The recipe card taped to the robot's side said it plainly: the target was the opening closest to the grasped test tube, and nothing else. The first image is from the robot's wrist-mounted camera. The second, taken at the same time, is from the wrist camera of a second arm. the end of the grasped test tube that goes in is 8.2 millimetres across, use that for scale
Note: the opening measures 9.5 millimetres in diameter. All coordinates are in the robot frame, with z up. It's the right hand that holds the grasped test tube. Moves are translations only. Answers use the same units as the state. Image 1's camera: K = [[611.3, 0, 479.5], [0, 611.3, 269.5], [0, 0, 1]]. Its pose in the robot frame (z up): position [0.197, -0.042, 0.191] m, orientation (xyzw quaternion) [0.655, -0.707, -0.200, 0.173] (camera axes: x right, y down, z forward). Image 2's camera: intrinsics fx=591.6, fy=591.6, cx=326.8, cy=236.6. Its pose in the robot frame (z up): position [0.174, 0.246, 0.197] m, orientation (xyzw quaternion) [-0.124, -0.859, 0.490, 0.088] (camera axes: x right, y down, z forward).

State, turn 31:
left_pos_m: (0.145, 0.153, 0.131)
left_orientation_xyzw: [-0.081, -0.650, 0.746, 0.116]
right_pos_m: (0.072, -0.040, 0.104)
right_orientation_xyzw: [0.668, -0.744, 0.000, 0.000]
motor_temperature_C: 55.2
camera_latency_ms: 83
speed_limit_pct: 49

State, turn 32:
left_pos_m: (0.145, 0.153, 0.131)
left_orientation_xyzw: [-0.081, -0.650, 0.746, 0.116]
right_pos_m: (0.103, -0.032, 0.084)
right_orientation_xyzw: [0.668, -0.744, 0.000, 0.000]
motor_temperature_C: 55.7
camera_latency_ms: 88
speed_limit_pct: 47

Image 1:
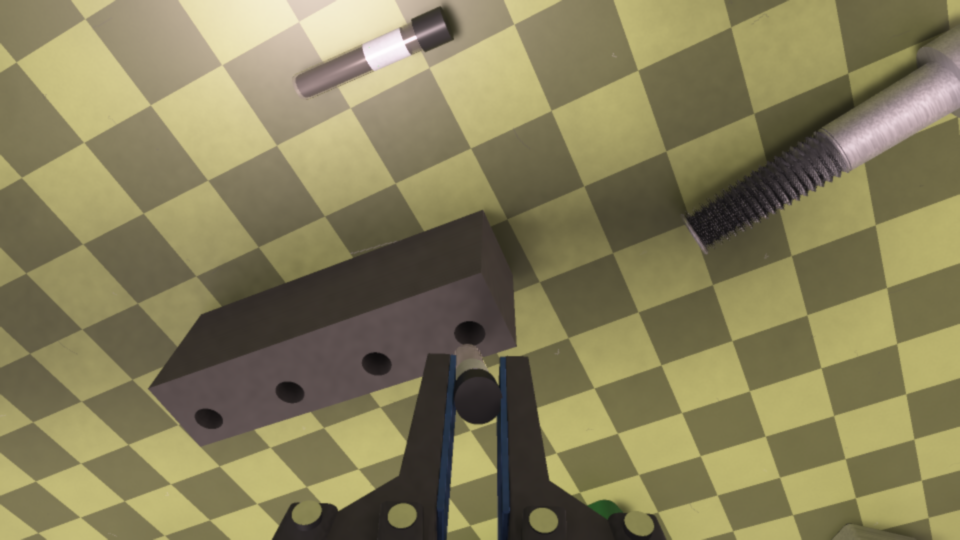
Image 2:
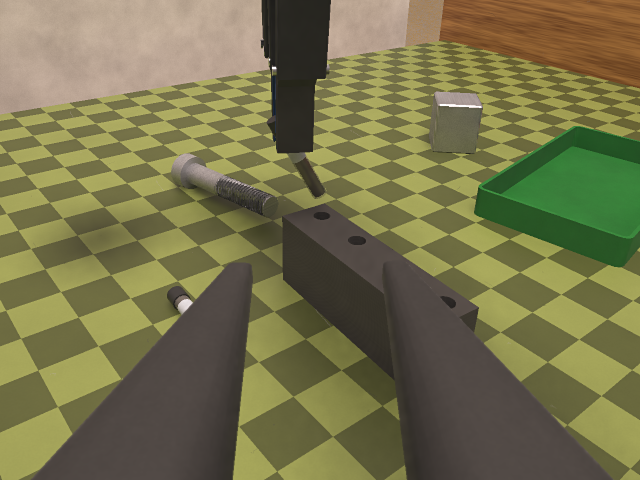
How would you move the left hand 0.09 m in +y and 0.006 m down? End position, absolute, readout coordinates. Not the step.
(0.145, 0.243, 0.125)
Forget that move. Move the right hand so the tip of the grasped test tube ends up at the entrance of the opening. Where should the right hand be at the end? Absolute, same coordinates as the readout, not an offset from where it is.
(0.102, -0.032, 0.071)
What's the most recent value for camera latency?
88 ms
